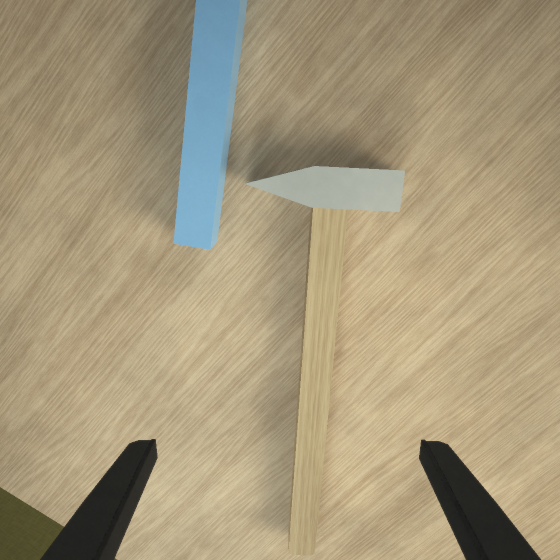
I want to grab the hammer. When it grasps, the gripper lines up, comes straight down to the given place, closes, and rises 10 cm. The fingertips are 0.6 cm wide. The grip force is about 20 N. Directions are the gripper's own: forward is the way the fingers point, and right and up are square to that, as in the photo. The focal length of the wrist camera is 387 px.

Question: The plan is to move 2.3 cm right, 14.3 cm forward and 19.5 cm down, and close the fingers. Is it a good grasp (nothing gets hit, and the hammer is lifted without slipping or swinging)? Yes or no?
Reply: No

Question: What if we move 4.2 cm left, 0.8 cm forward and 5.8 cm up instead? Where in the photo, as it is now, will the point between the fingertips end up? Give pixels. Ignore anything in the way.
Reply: (99, 204)

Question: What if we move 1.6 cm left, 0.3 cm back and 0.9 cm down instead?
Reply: (222, 488)
